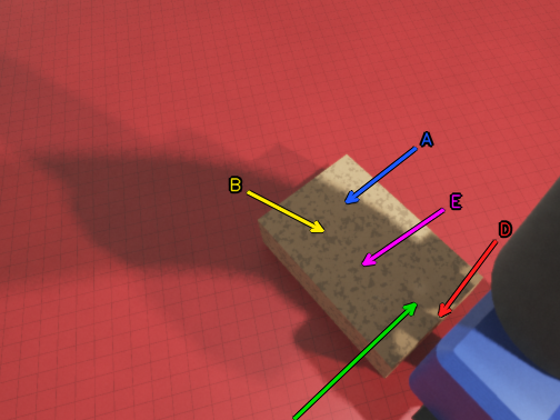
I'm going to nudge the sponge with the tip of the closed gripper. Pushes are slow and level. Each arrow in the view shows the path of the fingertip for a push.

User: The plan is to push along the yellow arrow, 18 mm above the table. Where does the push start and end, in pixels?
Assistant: From (248, 192) to (321, 230)

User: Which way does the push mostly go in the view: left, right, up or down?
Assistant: right

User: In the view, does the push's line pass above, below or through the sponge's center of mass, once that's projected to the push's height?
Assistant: Through it

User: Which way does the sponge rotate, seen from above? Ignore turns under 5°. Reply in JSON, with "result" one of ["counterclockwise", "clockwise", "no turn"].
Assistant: {"result": "no turn"}
